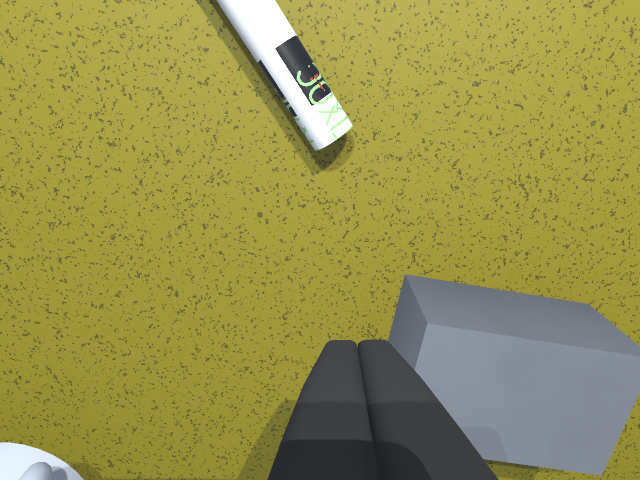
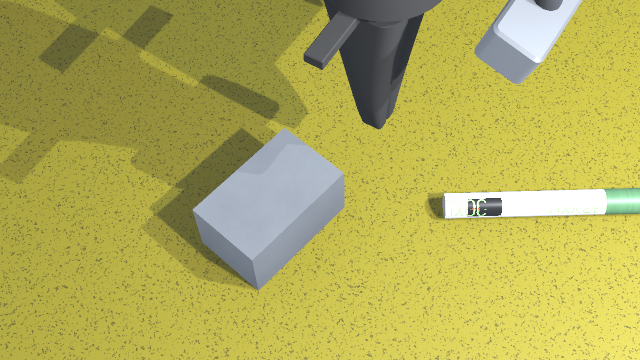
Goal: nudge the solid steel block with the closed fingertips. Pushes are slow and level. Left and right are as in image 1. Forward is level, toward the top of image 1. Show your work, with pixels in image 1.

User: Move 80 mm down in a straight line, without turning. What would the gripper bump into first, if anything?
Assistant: Path of the gripper's tip: (356, 358) to (340, 252)
Height above the table: 74 mm to -6 mm
After 75 mm, a finger hits the table at (341, 247).
Answer: The table
